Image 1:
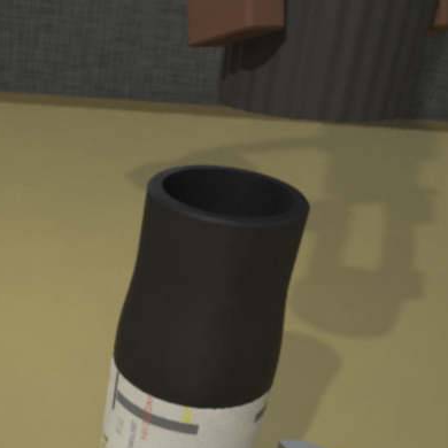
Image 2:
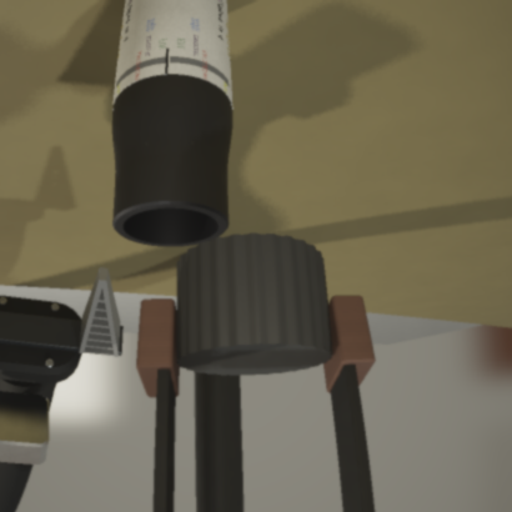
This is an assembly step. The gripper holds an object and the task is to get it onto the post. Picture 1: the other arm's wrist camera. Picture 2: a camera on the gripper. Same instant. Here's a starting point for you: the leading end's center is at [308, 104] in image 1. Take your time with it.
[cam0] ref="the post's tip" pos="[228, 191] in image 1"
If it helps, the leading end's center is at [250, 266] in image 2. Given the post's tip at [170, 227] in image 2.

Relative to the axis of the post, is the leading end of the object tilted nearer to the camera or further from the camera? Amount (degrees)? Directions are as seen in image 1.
4.3 degrees nearer
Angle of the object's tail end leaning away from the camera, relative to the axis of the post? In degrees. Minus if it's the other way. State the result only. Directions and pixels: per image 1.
+4.3
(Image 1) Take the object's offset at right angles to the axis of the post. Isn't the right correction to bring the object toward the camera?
Yes
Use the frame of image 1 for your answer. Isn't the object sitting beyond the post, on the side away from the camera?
Yes
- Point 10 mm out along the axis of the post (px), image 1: [238, 144]
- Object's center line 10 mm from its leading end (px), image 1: [318, 54]
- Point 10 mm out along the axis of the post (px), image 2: [170, 258]
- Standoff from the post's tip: 15.1 mm
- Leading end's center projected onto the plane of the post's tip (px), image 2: [248, 216]
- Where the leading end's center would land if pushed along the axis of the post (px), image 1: [291, 172]
